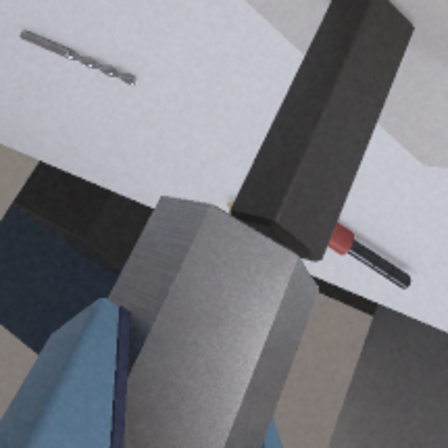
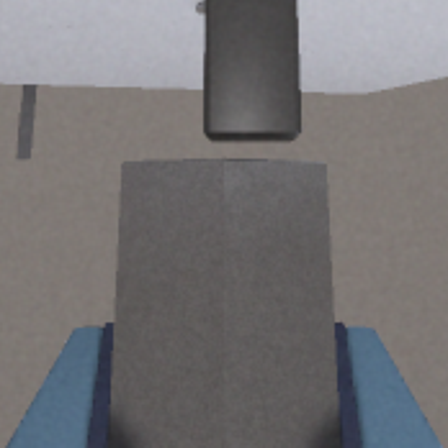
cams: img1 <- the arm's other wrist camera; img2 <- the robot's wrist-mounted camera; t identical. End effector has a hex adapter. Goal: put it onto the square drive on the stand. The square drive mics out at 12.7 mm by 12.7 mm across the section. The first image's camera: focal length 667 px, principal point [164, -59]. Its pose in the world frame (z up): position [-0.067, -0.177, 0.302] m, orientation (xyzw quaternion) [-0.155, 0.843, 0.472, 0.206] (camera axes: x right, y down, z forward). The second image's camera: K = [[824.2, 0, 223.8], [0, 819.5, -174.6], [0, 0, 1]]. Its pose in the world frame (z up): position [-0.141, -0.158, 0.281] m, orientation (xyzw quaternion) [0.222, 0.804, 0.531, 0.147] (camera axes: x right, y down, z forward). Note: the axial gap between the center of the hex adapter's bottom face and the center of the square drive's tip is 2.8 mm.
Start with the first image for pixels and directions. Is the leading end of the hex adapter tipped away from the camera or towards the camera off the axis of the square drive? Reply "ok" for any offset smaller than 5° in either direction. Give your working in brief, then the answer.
If it were straight, the hex adapter would be seen about 80° from end-on
It's seen about 78° from end-on
Its back end leans 80 - 78 = 2° towards the camera, so its leading end points away from the camera
Final answer: ok
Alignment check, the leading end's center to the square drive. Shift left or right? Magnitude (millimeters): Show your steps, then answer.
Leading end at [239, 240], square drive at [272, 239]
Gap along the axis ≈ 2.8 mm
Pushed straight on, it lands at [246, 224]
Its miss has a component of 30.0 px left
Scale that way ≈ 6.1 px/mm
Offset = 30.0 / 6.1 = 4.9 mm
Final answer: right, 4.9 mm
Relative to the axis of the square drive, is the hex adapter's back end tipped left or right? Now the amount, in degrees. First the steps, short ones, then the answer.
Leading end at [239, 240]
30 mm back along its center line: [154, 430]
If it were straight, that would be at [151, 427]
The difference has a component of 4.3 px right
At about 7.06 px/mm, that's 4.3 / 7.06 = 0.6 mm
Its back end leans asin(0.6 / 30) = 1° that way, so its leading end points left
Final answer: right, 1°
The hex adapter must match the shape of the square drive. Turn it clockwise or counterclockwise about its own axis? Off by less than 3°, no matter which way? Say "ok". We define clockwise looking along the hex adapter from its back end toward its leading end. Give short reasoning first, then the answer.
Across its leading end, its midline runs from [185, 198] to [289, 279]
Matched to the square drive, that would run from [185, 198] to [289, 279]
So it's rolled about 0°
Final answer: ok
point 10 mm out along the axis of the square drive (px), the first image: [247, 296]
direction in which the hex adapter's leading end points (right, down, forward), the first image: [0.48, -0.73, 0.50]
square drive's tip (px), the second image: [251, 140]
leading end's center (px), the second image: [224, 163]
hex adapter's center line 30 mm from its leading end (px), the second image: [224, 429]
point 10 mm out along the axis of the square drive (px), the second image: [252, 223]
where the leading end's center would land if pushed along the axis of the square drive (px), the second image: [224, 141]
